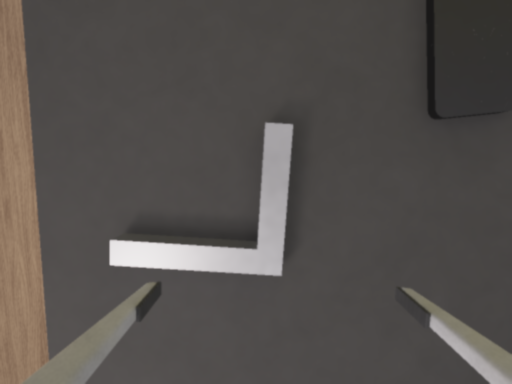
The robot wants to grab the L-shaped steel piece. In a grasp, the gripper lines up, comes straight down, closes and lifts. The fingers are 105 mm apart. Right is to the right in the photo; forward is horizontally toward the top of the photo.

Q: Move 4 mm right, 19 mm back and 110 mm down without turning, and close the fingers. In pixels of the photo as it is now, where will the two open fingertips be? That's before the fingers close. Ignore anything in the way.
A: (215, 244) and (327, 247)

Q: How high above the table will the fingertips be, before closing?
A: 9 mm

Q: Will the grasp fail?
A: Yes

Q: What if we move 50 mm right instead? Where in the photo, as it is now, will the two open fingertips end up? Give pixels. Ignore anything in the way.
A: (273, 288) and (507, 293)

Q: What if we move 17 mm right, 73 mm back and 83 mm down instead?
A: (227, 316) and (350, 319)

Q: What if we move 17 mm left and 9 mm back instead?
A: (125, 305) and (356, 310)
